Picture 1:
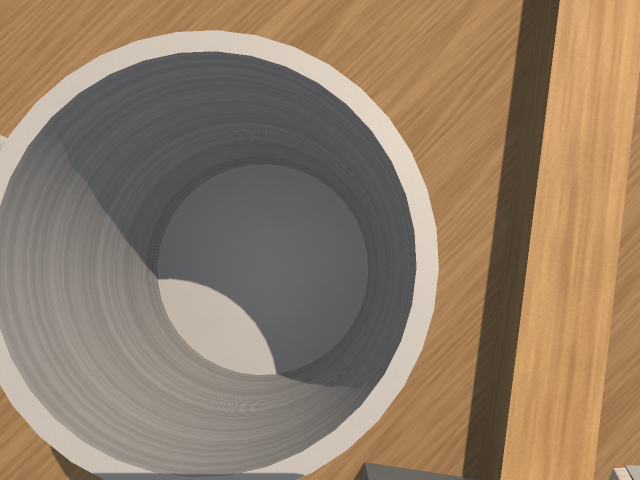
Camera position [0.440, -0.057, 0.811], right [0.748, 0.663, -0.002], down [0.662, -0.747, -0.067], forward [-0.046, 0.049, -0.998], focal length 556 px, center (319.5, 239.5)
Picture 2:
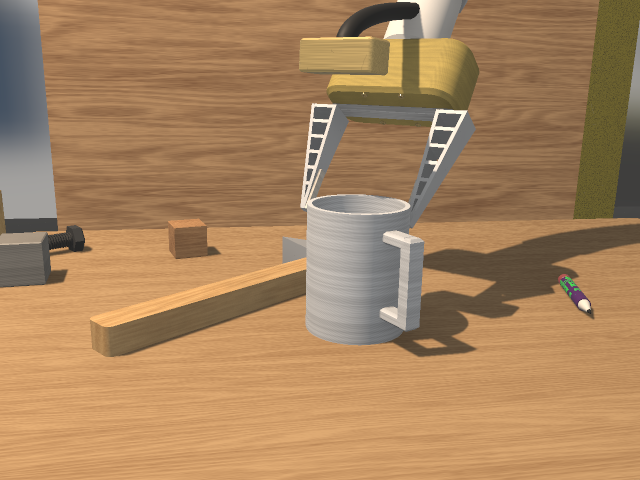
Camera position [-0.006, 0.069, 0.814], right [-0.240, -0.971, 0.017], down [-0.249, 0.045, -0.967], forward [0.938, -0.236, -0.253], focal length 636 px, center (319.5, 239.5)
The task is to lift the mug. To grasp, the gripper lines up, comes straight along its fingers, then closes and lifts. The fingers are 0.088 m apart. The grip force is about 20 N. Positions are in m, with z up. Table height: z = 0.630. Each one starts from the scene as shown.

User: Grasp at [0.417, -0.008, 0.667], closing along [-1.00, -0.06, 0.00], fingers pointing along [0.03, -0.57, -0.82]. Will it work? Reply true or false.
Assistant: false

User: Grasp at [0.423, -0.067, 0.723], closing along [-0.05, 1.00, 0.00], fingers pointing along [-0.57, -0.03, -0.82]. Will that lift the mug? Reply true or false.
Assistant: true
